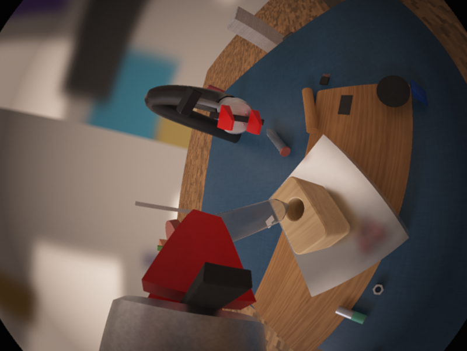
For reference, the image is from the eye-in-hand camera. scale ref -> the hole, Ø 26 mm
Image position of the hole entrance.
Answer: [294, 209]
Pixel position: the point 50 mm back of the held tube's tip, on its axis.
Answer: [256, 217]
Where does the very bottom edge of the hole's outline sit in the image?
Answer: [292, 220]
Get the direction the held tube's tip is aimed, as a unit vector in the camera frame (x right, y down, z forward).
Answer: [0.78, -0.08, 0.63]
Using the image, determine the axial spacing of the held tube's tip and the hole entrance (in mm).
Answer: 9.7 mm
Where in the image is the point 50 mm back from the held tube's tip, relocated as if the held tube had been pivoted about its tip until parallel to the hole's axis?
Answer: [252, 201]
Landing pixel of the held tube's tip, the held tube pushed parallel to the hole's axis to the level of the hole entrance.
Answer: [292, 206]
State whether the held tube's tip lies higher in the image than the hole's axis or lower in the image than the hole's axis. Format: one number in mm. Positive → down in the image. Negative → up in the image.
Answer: -2.5
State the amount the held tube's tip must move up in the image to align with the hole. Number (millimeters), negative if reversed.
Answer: -2.5
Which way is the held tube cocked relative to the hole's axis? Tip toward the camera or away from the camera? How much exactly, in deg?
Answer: away, 8°
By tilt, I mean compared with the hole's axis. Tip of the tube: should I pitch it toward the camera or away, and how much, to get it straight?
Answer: Toward, 8°
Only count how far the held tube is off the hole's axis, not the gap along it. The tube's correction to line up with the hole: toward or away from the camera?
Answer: Toward
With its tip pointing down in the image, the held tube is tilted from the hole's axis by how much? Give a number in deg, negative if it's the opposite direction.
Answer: -16
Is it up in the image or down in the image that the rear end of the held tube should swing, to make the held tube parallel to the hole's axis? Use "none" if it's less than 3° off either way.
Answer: up
